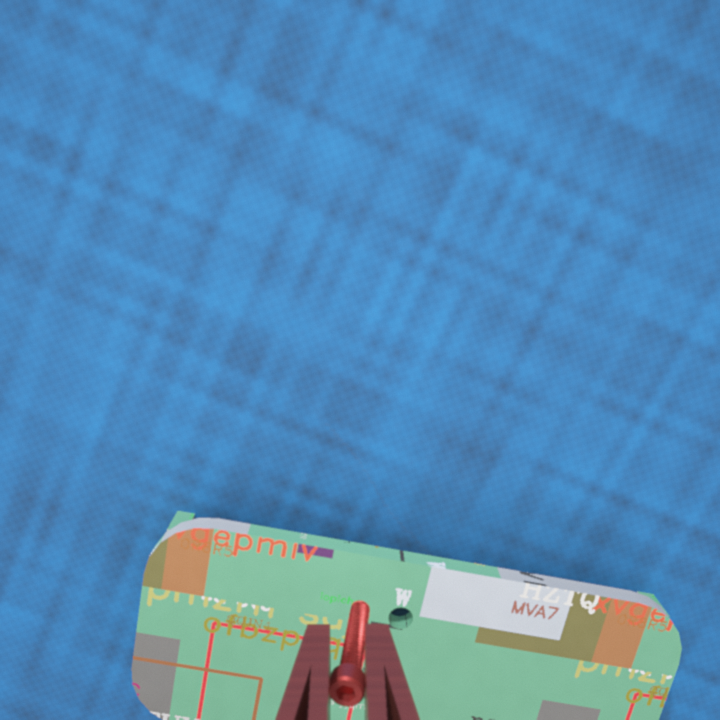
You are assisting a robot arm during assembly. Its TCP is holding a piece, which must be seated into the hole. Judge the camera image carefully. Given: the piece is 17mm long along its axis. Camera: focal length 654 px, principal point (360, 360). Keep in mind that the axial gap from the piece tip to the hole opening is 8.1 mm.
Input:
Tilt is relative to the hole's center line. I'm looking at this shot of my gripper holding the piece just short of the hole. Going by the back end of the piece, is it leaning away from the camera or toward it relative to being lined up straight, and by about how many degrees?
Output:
Away from the camera, 2°
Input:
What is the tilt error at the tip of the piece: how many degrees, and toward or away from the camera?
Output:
2° toward the camera
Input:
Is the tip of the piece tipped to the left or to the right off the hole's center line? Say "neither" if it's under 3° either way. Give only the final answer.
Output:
right
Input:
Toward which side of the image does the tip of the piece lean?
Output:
Right
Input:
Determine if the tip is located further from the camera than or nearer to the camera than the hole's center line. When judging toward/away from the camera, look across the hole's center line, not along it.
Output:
nearer
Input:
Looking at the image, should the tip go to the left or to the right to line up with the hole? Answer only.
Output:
right
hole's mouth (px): (400, 618)
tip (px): (360, 608)
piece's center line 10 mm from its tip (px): (352, 656)
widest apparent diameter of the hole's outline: 25 px
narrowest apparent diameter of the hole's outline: 22 px
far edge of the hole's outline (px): (401, 628)
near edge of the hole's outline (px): (400, 607)
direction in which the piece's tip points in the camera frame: [0.11, -0.28, 0.95]
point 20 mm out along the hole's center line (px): (409, 711)
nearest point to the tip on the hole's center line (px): (403, 651)
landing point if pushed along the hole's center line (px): (360, 577)
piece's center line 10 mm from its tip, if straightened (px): (360, 653)
